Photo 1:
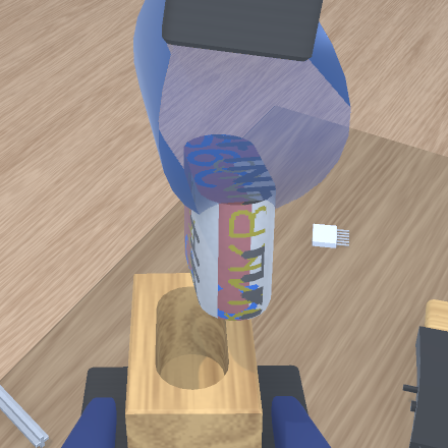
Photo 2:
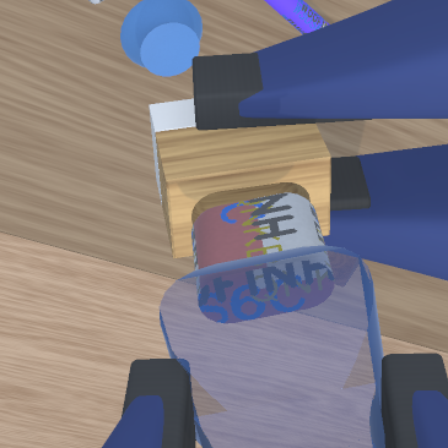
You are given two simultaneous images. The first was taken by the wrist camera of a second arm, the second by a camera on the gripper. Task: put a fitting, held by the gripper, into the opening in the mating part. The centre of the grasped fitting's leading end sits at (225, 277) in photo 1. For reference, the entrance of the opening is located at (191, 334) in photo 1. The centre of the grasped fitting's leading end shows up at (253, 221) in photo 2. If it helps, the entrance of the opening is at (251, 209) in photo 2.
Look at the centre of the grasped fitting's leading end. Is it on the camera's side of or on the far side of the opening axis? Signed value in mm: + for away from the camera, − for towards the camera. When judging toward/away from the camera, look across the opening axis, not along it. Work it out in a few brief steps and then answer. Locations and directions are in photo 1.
Photo 1: tip at (225, 277), opening at (191, 334)
Photo 2: tip at (253, 221), opening at (251, 209)
Let g be the gap along the axis, d the offset away from photo 1's camera, and s the offset to the right in photo 1
s ≈ 4.8 mm
In photo 1 it looks 7.4 mm out along the axis: 0.74 g + 0.68 d - 0.02 s = 7.4
In photo 2 it looks -0.3 mm across the axis (right is positive): -0.97 d + 0.24 s = -0.3
Solving: g = 8.8 mm, d = 1.5 mm
So: 1.5
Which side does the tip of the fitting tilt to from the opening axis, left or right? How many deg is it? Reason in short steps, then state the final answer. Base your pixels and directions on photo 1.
Tip at (225, 277)
20 mm back along its center line: (227, 142)
If it were straight, that would be at (225, 149)
The difference has a component of 2.9 px right
At about 8.18 px/mm, that's 2.9 / 8.18 = 0.4 mm
Its tail end leans asin(0.4 / 20) = 1° that way, so its tip points left
So: 1° left
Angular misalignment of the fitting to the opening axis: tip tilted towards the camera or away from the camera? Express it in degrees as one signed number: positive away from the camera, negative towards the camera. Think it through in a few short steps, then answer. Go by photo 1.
If it were straight, the fitting would be seen about 51° from end-on
It's seen about 56° from end-on
Its tail end leans 56 - 51 = 5° away from the camera, so its tip points towards the camera
So: -5
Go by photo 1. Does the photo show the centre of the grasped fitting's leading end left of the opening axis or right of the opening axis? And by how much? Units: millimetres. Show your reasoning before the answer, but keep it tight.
Tip at (225, 277), opening at (191, 334)
Gap along the axis ≈ 8.8 mm
Pushed straight in, it lands at (225, 327)
Its miss has a component of 34.4 px right
Scale that way ≈ 7.23 px/mm
Offset = 34.4 / 7.23 = 4.8 mm
So: 4.8 mm right
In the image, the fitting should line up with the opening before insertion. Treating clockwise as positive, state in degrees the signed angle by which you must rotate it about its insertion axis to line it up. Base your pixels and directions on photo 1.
+8°
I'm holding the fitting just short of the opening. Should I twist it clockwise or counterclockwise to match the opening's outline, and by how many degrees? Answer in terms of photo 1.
Clockwise, 8 degrees.
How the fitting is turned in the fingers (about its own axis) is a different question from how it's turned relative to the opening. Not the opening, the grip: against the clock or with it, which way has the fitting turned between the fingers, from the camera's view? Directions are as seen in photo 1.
against
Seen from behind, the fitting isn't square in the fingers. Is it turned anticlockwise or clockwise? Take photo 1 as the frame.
anticlockwise
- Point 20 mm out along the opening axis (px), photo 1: (187, 215)
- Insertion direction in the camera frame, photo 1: [0.06, 0.86, 0.51]
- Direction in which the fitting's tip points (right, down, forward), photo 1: [0.04, 0.90, 0.43]
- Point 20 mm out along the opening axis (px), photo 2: (277, 290)
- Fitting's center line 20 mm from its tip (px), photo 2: (269, 308)
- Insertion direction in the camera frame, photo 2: [-0.16, -0.52, 0.84]
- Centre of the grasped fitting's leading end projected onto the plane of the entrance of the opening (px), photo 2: (242, 188)
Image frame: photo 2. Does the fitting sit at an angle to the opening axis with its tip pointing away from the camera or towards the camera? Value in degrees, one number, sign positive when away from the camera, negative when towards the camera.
2
